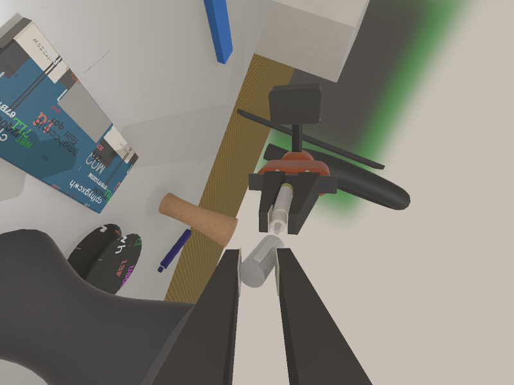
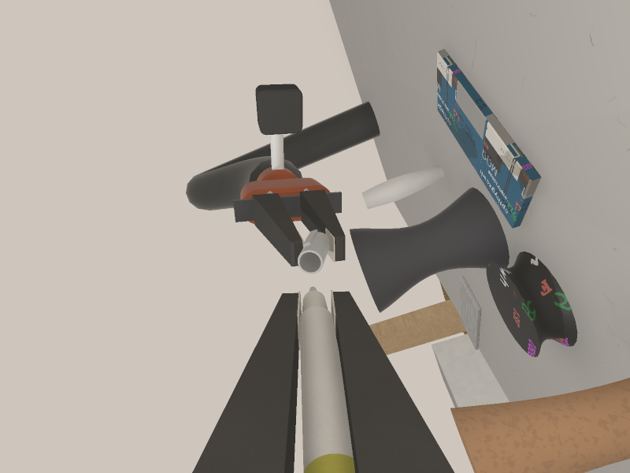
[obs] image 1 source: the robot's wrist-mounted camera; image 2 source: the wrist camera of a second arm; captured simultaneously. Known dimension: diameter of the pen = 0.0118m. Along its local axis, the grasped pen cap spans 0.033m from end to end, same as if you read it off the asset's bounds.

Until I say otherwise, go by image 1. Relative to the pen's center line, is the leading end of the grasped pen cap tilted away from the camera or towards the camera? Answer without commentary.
towards
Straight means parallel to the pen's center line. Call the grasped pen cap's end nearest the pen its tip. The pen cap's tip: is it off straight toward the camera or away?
Toward, by 3°.
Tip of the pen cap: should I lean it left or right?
Left.
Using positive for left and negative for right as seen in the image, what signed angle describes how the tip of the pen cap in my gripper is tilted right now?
-13°
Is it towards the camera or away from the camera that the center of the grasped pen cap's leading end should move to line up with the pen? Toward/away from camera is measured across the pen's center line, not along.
away
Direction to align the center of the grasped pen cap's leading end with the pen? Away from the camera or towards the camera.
away
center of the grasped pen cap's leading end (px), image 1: (272, 245)
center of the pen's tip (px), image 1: (276, 232)
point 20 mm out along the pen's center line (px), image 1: (273, 246)
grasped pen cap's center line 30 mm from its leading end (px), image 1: (253, 272)
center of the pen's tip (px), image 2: (312, 289)
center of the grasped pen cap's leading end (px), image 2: (310, 262)
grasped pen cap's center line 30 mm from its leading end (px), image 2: (318, 244)
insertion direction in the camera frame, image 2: [0.06, 0.33, -0.94]
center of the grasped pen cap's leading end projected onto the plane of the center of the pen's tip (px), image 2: (312, 283)
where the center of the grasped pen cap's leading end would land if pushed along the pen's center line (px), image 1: (276, 227)
